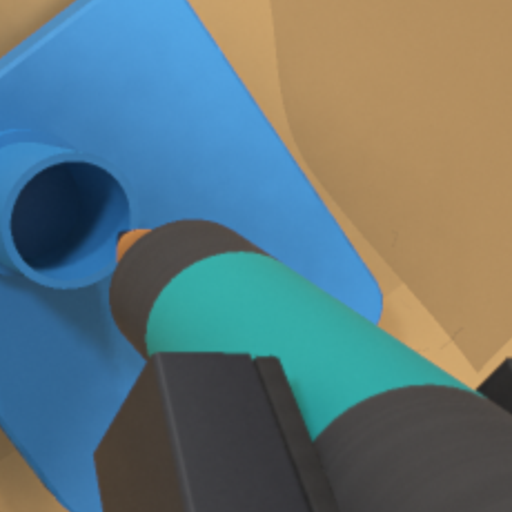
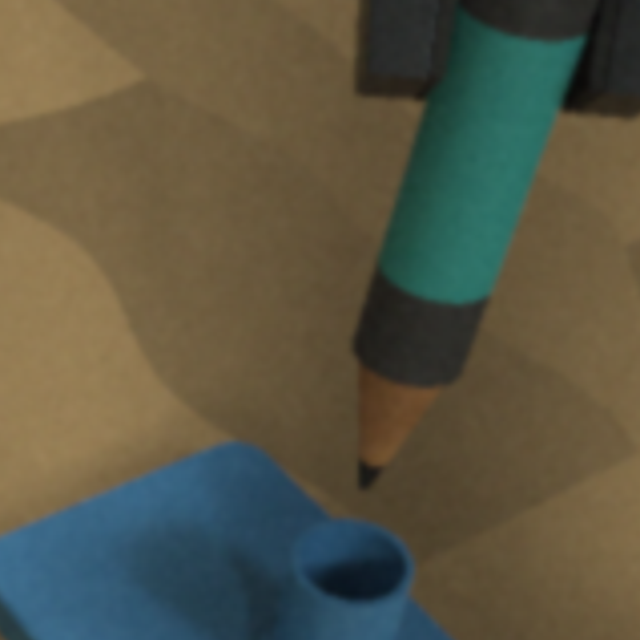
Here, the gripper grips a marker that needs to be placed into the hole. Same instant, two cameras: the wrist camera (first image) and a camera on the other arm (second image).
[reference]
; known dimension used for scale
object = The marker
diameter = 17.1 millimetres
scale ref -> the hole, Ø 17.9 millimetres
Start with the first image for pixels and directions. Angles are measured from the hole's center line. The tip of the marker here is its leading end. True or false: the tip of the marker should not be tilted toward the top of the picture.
True
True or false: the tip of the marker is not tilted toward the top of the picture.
False
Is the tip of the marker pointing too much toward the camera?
No
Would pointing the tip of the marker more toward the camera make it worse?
No
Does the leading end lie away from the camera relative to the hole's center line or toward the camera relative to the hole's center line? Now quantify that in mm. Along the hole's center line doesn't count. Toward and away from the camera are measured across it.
1 mm away
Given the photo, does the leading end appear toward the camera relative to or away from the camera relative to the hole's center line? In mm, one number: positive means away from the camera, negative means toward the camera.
1
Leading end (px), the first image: (123, 236)
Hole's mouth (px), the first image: (70, 221)
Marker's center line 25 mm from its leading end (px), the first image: (186, 292)
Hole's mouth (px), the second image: (352, 562)
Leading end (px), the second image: (363, 487)
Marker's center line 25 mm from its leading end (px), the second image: (409, 350)
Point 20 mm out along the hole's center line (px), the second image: (375, 471)
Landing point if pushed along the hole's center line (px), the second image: (344, 561)
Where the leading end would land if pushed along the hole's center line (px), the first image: (79, 220)
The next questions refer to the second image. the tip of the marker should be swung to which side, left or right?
right
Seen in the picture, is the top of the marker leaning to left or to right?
right
